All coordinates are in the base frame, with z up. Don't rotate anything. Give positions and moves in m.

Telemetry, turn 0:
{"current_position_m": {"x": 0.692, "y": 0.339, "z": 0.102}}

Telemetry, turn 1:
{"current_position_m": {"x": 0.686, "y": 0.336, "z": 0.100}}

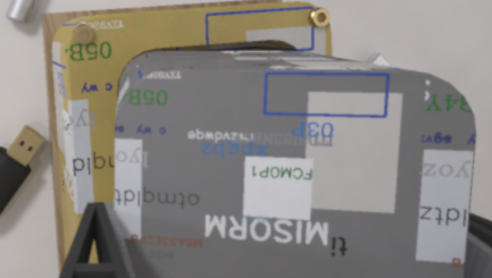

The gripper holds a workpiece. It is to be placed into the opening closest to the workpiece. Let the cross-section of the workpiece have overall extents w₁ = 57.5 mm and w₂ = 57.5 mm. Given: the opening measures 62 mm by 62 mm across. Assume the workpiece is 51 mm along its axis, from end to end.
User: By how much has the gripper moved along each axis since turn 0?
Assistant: {"x": -0.006, "y": -0.003, "z": -0.002}

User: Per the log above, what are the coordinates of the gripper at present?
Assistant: {"x": 0.686, "y": 0.336, "z": 0.100}
